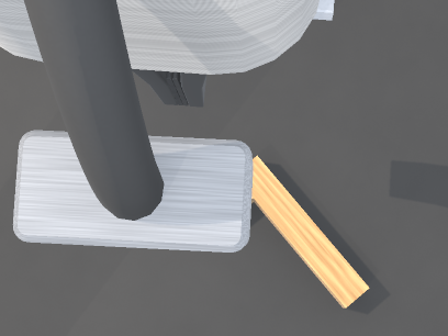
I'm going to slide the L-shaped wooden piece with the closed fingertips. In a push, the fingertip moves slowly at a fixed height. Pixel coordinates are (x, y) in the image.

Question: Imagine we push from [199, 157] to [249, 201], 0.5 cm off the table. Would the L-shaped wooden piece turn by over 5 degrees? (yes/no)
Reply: no
